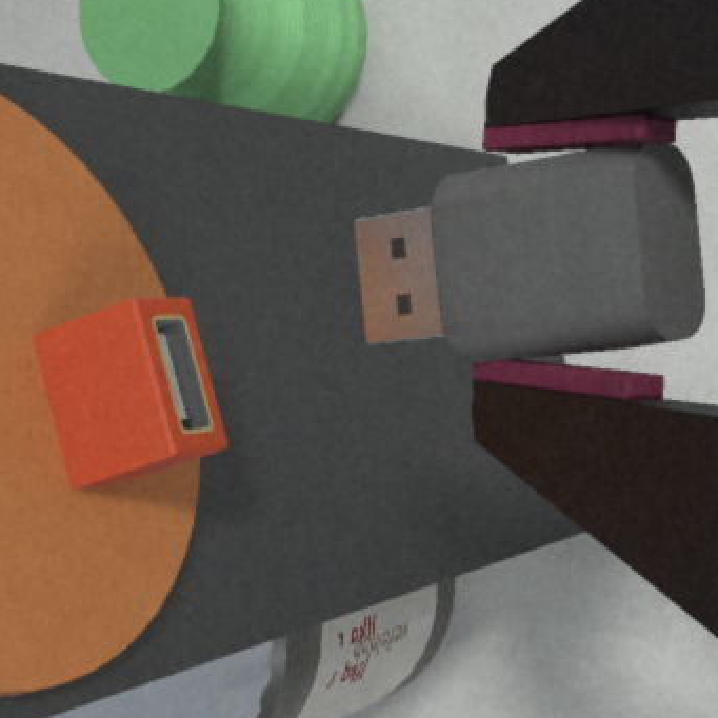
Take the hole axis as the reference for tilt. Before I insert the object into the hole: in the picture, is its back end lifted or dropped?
Dropped
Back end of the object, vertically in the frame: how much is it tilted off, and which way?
9°, down
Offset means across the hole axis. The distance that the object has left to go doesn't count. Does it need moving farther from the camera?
Yes.
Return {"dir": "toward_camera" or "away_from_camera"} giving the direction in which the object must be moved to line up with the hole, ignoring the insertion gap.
{"dir": "away_from_camera"}
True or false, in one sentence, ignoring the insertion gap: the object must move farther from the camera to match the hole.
True, it must move farther from the camera.
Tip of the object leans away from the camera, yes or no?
Yes
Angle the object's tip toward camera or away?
toward
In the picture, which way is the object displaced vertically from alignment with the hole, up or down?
Up
